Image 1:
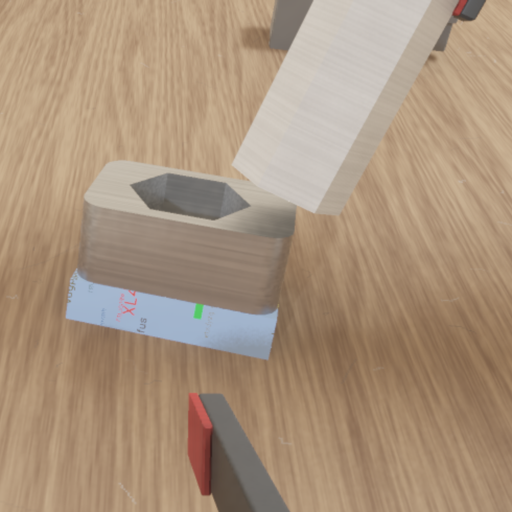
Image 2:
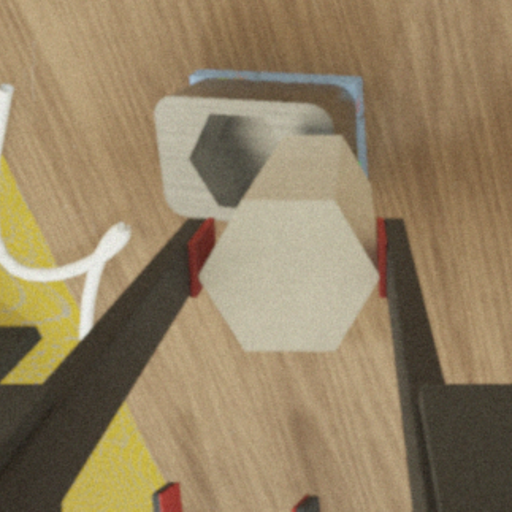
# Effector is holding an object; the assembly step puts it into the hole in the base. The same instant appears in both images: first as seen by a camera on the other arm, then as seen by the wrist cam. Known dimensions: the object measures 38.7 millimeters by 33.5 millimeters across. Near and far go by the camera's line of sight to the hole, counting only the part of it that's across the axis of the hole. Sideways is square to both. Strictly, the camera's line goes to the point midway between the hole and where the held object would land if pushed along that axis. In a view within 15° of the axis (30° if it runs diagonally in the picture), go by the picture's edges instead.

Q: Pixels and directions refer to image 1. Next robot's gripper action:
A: Tilt the object's rear end 16° to the left and 10° toward the viewer, pivoting on its tip. Shift the object 31 mm to the left and 3 mm away from the viewer. Then slide it straight in.
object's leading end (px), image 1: (285, 190)
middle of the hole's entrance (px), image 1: (189, 195)
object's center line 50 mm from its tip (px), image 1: (361, 45)
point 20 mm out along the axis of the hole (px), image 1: (198, 138)
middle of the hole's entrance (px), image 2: (240, 163)
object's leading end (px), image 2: (313, 184)
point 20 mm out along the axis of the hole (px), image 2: (214, 184)
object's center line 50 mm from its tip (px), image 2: (302, 227)
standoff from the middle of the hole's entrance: 8 mm
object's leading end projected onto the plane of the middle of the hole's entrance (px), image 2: (321, 175)
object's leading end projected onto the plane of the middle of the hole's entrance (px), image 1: (280, 213)
